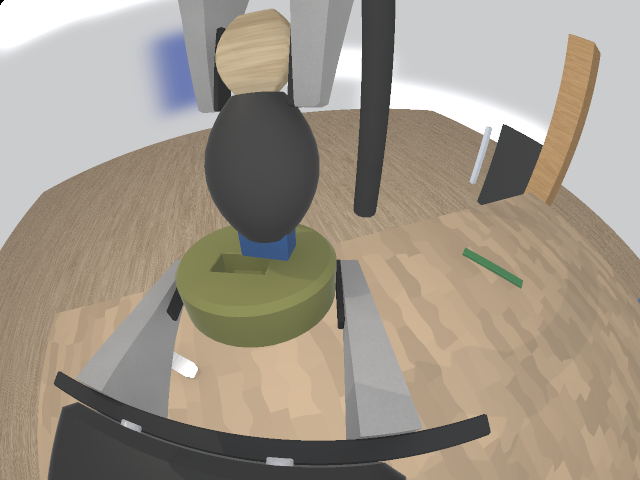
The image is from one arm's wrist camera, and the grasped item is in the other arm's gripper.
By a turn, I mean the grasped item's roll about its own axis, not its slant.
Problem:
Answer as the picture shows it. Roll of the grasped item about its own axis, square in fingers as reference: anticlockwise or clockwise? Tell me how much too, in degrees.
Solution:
11° anticlockwise

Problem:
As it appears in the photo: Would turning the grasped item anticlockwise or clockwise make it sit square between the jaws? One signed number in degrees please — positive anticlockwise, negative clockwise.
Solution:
-11
